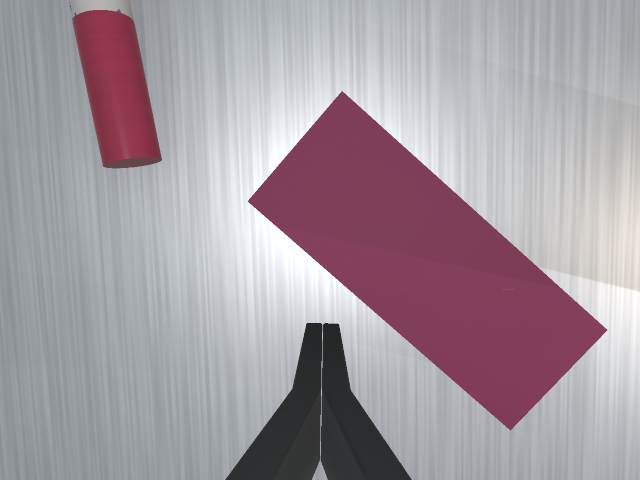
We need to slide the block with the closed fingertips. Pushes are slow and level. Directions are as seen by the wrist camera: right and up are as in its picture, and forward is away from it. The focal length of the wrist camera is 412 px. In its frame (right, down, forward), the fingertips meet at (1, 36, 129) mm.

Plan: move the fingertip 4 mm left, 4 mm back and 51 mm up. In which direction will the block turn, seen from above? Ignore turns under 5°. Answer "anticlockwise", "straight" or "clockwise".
clockwise

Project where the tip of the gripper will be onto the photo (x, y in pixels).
(307, 191)

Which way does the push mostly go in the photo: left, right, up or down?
up

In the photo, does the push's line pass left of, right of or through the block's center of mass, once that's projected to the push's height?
Left of it
